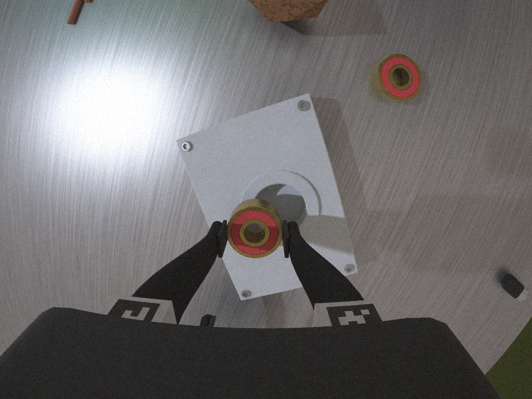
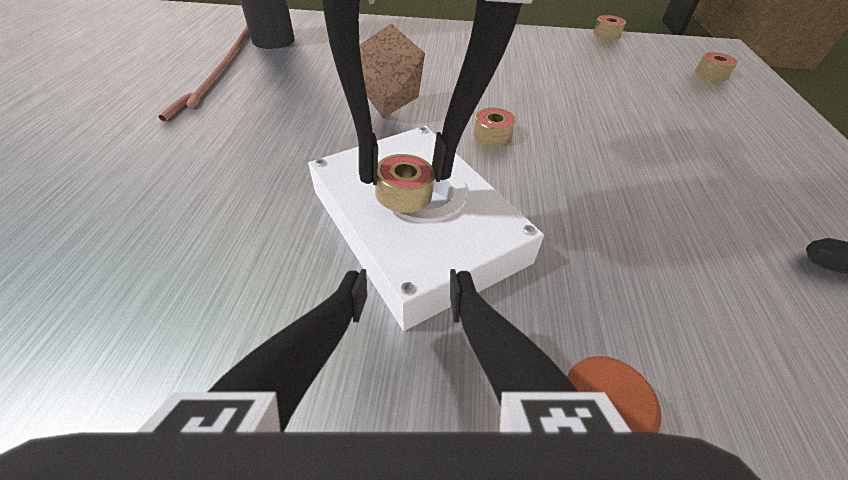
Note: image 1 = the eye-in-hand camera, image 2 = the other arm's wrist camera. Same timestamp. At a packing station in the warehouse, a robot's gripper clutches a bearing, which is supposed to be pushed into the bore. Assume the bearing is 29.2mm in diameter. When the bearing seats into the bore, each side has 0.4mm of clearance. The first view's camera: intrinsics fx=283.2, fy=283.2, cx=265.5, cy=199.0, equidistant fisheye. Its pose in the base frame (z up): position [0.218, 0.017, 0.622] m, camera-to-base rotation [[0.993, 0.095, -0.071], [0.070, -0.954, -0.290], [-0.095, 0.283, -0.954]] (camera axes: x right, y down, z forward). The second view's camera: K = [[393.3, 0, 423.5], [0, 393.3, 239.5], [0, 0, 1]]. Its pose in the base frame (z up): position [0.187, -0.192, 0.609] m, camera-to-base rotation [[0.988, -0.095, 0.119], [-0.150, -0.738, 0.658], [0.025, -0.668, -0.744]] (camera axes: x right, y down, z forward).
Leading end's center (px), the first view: [255, 223]
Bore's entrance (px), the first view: [279, 210]
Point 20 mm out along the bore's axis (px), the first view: [277, 222]
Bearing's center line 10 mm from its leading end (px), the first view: [254, 230]
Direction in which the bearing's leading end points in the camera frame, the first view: [0.00, -0.27, 0.96]
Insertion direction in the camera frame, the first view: [0.10, -0.28, 0.95]
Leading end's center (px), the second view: [403, 193]
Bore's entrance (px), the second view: [425, 189]
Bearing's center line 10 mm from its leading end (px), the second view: [405, 177]
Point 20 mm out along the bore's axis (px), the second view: [426, 158]
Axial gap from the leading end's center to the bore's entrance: 5.2 mm
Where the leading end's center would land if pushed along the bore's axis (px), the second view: [403, 200]
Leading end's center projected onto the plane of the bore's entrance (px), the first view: [256, 220]
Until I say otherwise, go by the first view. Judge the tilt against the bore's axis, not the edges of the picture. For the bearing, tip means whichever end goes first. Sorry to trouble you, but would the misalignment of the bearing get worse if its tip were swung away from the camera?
Yes
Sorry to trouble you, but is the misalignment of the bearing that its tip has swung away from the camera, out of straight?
Yes
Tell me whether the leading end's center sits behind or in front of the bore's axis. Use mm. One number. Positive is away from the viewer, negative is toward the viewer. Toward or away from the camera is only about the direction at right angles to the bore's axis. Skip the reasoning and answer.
9.6
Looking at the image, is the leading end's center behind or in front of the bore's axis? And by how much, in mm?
9.6 mm behind
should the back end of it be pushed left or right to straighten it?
left
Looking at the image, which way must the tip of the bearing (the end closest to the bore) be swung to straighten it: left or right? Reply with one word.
right
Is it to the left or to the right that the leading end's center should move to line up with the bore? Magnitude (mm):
11.1 mm right
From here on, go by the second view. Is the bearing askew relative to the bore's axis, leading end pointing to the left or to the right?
Left
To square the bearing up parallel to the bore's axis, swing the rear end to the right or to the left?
Left
